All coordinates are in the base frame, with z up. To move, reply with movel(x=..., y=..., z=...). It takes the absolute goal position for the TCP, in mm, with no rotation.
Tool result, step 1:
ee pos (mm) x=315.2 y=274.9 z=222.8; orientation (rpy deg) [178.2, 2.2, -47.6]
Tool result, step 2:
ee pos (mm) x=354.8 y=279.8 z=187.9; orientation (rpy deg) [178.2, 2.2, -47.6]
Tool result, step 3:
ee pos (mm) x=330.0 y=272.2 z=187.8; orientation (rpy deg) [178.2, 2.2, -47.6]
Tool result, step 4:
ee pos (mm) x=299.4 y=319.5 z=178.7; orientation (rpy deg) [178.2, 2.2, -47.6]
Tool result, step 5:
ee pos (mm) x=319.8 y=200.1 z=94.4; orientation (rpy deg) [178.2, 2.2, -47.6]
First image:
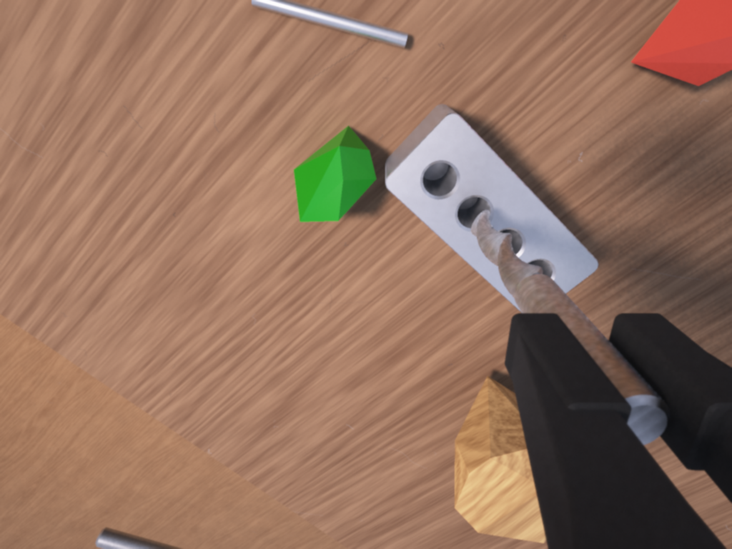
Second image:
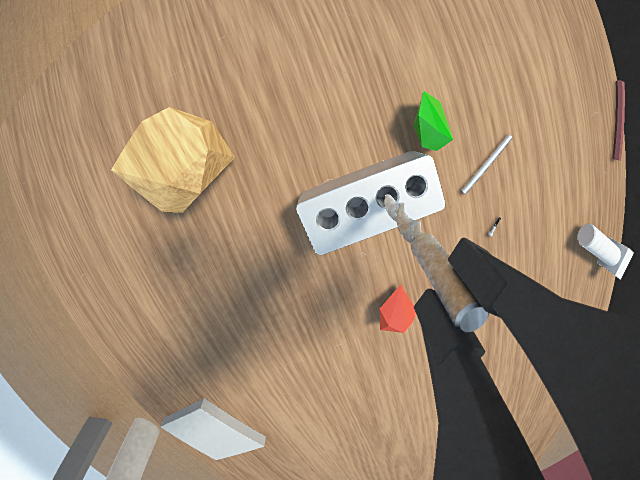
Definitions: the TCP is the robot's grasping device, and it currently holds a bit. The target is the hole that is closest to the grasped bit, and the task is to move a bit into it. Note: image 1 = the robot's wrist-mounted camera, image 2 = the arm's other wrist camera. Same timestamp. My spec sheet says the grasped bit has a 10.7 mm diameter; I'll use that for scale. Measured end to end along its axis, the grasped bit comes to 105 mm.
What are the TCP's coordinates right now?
x=319.8 y=200.1 z=94.4
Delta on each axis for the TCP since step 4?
x=20.4 y=-119.4 z=-84.3
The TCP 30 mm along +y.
movel(x=319.8, y=230.1, z=94.4)
